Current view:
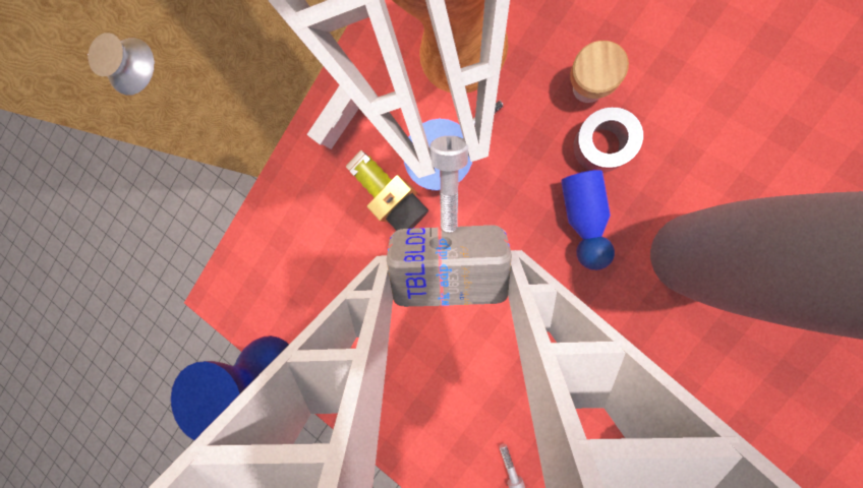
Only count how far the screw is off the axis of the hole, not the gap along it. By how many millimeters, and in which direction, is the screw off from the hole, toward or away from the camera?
6.4 mm away from the camera
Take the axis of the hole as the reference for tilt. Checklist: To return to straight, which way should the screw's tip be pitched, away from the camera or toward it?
The tip should be pitched 5.4° toward the camera.
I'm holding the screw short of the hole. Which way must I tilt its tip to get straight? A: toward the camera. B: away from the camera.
A
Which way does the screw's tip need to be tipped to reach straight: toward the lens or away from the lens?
Toward the lens, by 5.4°.
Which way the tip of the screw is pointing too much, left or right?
It points too much to the left.
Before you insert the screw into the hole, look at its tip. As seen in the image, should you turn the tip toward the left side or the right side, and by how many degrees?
The right side, 1.6 degrees
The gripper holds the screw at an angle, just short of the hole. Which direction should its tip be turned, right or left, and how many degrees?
Right, 1.6 degrees
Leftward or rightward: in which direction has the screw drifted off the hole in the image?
Rightward
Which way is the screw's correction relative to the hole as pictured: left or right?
Left
